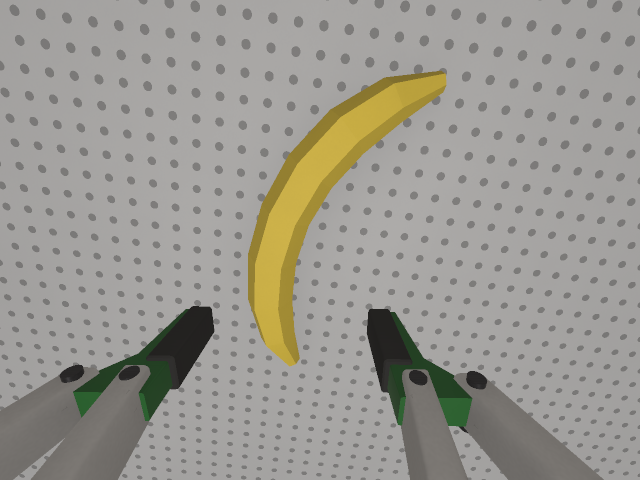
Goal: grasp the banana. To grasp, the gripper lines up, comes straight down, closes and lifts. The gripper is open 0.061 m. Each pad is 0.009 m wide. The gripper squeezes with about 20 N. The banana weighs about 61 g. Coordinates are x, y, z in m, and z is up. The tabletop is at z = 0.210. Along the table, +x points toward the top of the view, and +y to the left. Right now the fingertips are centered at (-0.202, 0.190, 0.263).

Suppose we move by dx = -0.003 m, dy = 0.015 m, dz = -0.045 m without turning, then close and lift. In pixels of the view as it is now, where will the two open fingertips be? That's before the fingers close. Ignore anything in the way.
(218, 277) and (326, 279)

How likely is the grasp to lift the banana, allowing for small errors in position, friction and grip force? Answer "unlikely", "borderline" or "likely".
likely

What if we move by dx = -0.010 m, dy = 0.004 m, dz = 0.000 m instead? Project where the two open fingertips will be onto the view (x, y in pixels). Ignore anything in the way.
(206, 341) and (355, 343)

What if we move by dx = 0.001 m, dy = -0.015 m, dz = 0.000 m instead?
(251, 318) and (405, 320)
